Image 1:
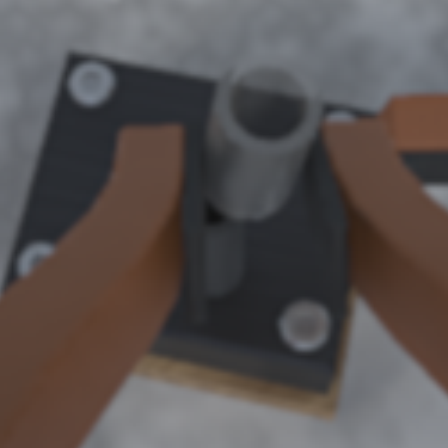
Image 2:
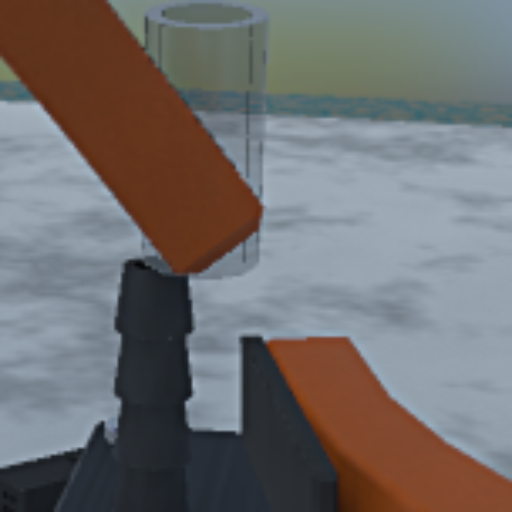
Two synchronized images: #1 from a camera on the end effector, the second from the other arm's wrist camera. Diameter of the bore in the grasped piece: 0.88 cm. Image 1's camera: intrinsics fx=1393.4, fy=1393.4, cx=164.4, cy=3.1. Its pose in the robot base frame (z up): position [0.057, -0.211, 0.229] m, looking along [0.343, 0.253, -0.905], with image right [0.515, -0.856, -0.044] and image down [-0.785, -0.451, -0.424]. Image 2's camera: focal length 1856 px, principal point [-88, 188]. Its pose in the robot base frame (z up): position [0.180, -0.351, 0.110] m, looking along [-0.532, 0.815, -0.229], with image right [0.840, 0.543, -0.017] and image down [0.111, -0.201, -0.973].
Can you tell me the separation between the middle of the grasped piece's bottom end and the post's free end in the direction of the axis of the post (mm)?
2 mm
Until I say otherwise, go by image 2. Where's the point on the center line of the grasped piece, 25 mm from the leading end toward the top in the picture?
[206, 17]
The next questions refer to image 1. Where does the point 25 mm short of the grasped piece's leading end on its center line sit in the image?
[268, 104]
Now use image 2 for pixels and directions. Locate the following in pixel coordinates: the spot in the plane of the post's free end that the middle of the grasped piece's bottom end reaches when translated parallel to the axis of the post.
[199, 276]
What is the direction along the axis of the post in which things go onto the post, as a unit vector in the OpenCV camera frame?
[0.02, 0.97, 0.23]
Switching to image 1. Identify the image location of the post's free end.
[211, 210]
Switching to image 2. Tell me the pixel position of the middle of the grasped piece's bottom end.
[199, 259]
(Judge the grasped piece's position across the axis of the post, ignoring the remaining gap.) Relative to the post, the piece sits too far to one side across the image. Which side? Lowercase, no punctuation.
right
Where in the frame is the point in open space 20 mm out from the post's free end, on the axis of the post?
[157, 74]
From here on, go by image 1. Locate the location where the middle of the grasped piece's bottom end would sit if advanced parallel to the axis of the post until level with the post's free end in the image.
[245, 179]
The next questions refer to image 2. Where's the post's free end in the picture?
[154, 265]
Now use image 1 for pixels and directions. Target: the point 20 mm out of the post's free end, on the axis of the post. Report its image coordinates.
[208, 159]
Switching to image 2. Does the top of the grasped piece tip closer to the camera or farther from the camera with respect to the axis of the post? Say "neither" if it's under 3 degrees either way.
Closer
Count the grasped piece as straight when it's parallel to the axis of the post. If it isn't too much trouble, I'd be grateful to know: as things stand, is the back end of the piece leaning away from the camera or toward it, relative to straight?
Toward
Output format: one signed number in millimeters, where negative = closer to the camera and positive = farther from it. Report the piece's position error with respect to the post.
-4
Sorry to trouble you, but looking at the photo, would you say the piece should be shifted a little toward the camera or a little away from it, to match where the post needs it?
away
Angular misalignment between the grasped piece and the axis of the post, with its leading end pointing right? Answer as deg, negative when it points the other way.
0
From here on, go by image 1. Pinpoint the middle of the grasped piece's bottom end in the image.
[245, 174]
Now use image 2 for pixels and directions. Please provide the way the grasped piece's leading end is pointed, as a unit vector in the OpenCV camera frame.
[0.02, 0.95, 0.32]
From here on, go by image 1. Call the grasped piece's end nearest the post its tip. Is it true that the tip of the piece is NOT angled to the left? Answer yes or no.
no
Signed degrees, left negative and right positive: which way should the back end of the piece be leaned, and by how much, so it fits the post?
-5°
